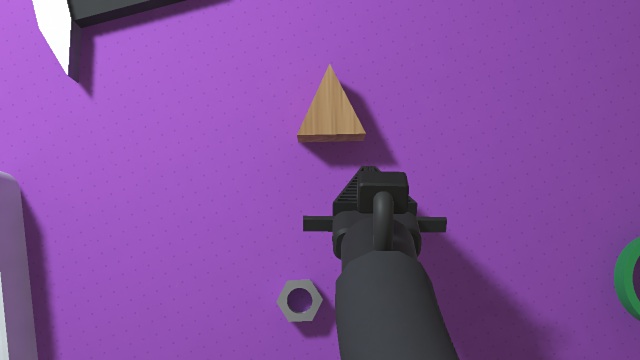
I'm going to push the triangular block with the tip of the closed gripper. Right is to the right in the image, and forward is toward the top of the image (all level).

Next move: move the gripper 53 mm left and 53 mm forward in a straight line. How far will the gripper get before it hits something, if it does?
About 53 mm
